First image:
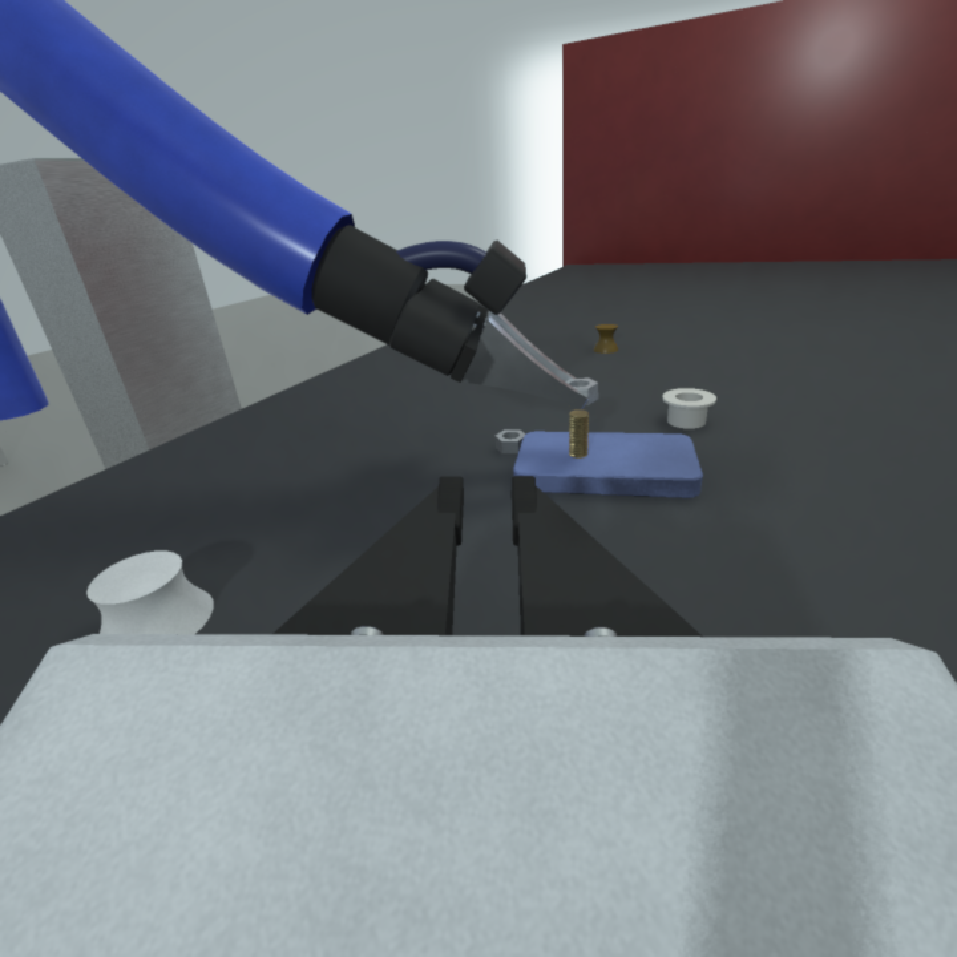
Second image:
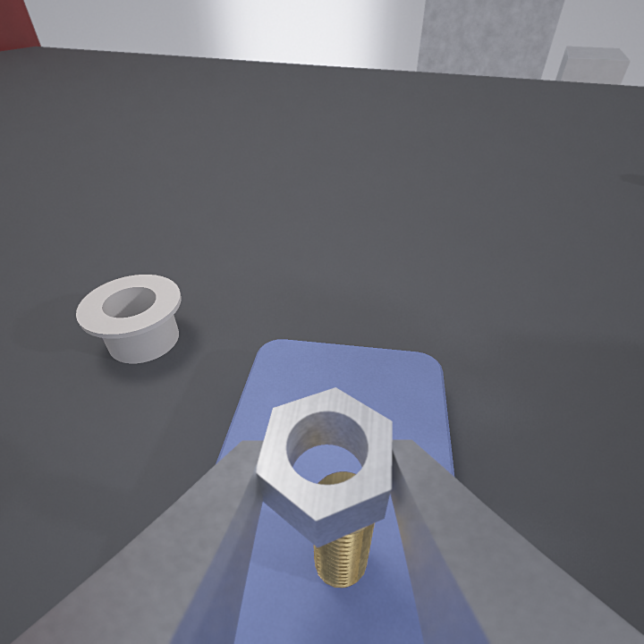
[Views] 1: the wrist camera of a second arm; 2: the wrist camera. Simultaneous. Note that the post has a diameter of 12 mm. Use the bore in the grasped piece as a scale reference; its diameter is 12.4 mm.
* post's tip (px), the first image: (579, 413)
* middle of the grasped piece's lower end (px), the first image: (579, 400)
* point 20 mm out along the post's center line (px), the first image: (579, 380)
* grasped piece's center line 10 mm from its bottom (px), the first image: (579, 384)
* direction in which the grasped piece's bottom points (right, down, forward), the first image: [0.11, 0.88, 0.46]
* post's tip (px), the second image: (344, 500)
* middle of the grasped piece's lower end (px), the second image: (327, 477)
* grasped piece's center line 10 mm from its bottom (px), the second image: (327, 446)
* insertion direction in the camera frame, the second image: [0.01, 0.75, 0.66]
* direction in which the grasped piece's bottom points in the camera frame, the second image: [0.02, 0.73, 0.69]
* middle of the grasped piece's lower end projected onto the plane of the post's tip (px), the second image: (327, 497)
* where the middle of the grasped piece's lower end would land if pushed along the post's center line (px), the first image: (579, 411)
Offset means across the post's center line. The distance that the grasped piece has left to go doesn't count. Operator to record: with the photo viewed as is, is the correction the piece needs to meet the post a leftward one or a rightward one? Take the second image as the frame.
Rightward
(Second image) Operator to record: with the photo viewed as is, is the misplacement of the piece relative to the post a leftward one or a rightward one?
Leftward
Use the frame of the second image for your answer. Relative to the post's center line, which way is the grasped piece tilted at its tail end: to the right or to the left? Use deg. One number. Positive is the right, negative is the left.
0
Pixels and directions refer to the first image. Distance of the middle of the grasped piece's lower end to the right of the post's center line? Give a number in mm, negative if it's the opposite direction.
0.1
